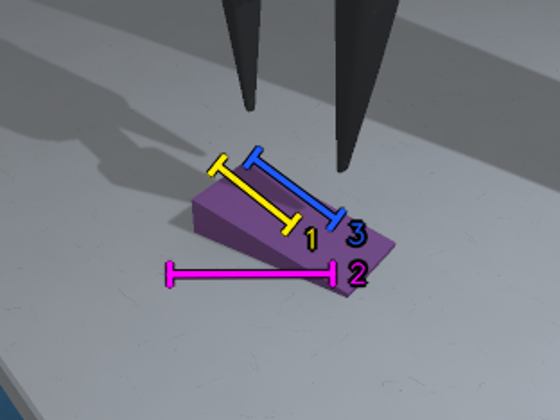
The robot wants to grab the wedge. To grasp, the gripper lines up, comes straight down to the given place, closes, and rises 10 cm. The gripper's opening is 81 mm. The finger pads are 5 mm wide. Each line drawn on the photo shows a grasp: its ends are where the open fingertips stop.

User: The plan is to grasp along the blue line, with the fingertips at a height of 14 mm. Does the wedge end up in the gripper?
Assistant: No
